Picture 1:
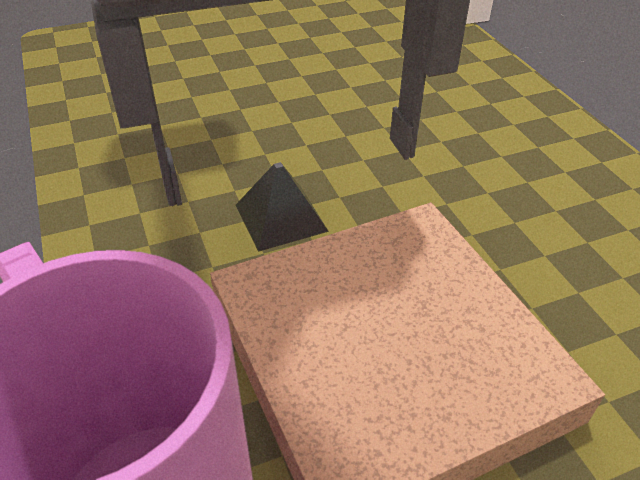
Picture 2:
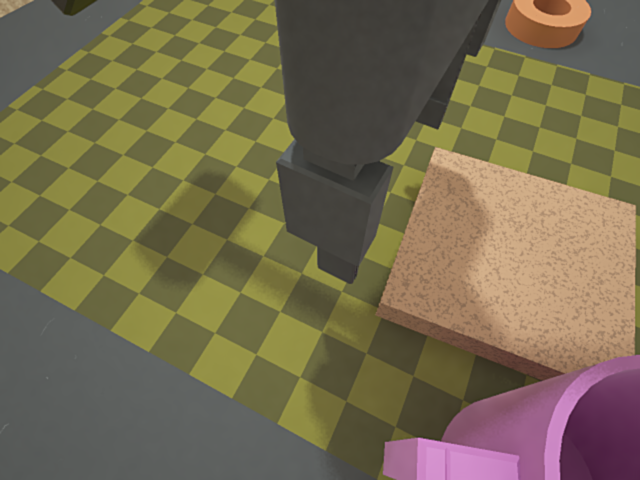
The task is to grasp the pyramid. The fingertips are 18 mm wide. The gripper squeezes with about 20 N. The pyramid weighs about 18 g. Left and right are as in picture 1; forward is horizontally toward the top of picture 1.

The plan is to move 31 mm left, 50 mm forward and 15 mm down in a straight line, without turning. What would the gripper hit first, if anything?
Nothing
